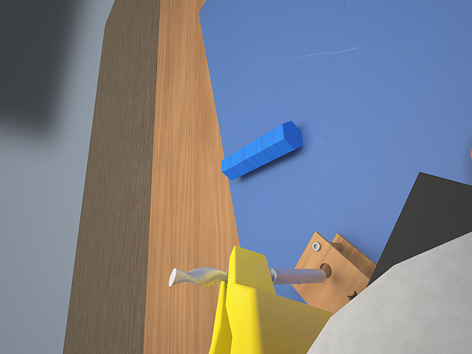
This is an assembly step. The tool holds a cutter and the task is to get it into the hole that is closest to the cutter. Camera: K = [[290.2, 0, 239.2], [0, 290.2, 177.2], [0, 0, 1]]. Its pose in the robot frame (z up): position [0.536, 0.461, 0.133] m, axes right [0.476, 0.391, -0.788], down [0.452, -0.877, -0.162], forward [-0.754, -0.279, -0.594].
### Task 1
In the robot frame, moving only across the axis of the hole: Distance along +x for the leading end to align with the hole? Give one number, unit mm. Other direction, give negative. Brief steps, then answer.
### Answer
Move toward the bottom of the picture ≈ -2.3 mm, along [0.70, -0.72, 0.00]
Move to the far side ≈ 3.0 mm, along [-0.72, -0.70, 0.00]
x: -2.3 × 0.7 + 3.0 × -0.72 = -3.8 mm
Answer: -3.8

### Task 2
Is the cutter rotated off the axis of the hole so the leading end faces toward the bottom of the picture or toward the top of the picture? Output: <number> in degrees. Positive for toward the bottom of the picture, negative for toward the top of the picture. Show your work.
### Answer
Leading end at (321, 275)
50 mm back along its center line: (241, 276)
If it were straight, that would be at (236, 281)
The difference has a component of 4.3 px toward the top of the picture
At about 2.91 px/mm, that's 4.3 / 2.91 = 1.5 mm
Its rear end leans asin(1.5 / 50) = 2° that way, so its leading end points toward the bottom of the picture
Answer: 2

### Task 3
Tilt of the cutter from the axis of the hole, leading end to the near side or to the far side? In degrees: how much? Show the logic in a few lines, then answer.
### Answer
If it were straight, the cutter would be seen about 37° from end-on
It's seen about 34° from end-on
Its rear end leans 37 - 34 = 3° to the near side, so its leading end points to the far side
Answer: 3° to the far side

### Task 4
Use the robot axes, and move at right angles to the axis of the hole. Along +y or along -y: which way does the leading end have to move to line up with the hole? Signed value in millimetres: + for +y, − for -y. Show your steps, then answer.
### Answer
Move toward the bottom of the picture ≈ -2.3 mm, along [0.70, -0.72, 0.00]
Move to the far side ≈ 3.0 mm, along [-0.72, -0.70, 0.00]
y: -2.3 × -0.72 + 3.0 × -0.7 = -0.4 mm
Answer: -0.4

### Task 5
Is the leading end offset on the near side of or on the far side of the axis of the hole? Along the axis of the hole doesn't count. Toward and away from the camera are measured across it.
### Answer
near side

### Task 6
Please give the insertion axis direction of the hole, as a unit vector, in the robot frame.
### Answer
[0.00, 0.00, -1.00]

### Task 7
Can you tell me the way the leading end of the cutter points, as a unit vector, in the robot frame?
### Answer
[-0.02, -0.06, -1.00]

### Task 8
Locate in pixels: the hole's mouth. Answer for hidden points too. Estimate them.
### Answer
(325, 270)

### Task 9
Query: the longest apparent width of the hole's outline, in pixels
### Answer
15

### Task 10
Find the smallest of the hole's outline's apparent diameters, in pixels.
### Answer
12

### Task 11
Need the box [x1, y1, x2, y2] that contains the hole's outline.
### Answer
[319, 263, 331, 278]

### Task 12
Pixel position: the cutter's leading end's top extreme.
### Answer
(320, 270)

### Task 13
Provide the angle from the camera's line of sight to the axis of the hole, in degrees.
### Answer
36

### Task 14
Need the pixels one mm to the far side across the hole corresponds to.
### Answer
1.7

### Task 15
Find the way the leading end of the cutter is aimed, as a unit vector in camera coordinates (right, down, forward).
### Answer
[0.75, 0.21, 0.62]

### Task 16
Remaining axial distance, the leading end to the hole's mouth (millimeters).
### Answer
7.8 mm

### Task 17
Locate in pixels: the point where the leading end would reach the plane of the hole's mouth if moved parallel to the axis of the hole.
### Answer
(331, 275)
